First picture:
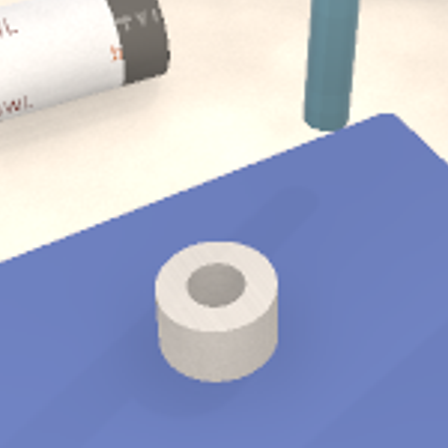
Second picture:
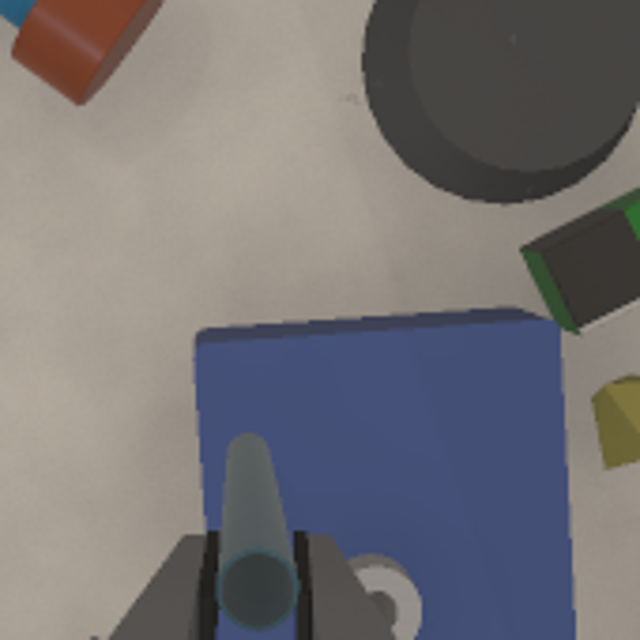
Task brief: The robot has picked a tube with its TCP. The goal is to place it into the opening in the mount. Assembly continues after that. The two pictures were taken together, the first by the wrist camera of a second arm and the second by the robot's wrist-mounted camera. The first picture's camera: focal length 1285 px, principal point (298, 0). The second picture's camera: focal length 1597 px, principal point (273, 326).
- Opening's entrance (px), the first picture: (216, 284)
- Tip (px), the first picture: (325, 117)
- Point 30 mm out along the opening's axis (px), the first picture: (208, 132)
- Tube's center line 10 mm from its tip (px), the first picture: (329, 70)
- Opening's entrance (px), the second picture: (375, 613)
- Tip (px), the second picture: (248, 454)
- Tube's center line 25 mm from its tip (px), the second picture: (249, 466)
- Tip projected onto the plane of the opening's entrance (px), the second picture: (248, 452)
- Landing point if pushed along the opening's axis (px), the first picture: (325, 128)

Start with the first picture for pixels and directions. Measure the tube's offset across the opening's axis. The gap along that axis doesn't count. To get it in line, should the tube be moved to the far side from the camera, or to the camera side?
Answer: To the camera side, 36.7 mm.

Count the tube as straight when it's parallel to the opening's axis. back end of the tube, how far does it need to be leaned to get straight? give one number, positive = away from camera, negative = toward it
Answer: -3°

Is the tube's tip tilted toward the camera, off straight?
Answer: Yes.

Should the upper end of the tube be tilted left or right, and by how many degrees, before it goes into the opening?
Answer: Left, 3 degrees

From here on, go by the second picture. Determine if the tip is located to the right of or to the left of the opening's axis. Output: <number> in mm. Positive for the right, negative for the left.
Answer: -25.2
